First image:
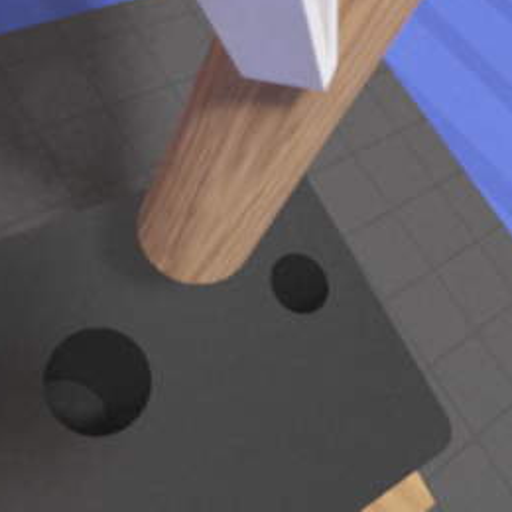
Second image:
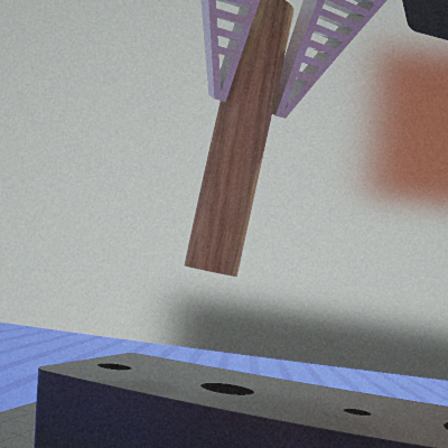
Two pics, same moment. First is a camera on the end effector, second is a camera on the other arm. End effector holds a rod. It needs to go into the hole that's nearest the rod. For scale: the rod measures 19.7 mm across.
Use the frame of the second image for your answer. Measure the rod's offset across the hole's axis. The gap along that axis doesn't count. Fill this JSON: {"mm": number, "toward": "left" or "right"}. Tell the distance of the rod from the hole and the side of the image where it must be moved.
{"mm": 12, "toward": "right"}
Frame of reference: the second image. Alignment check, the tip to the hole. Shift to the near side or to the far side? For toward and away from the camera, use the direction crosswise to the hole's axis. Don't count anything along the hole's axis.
far side
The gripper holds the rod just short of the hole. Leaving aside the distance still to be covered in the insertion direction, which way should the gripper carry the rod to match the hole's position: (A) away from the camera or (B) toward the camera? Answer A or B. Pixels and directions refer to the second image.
A
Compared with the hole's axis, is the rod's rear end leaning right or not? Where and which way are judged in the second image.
yes
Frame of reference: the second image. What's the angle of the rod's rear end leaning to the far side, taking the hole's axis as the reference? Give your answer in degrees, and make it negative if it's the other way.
-3.3
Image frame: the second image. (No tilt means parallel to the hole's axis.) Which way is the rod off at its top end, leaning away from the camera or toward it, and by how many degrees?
Toward the camera, 3.3°
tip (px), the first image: [196, 227]
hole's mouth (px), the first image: [98, 380]
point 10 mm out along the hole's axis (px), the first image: [113, 362]
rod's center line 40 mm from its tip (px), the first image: [264, 102]
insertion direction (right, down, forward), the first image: [-0.45, 0.58, 0.68]
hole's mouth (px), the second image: [227, 388]
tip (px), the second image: [210, 271]
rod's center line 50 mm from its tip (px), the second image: [239, 138]
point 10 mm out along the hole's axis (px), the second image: [230, 362]
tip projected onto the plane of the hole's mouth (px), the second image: [196, 387]
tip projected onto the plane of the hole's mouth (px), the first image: [125, 322]
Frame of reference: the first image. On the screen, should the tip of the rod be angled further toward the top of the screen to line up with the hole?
No
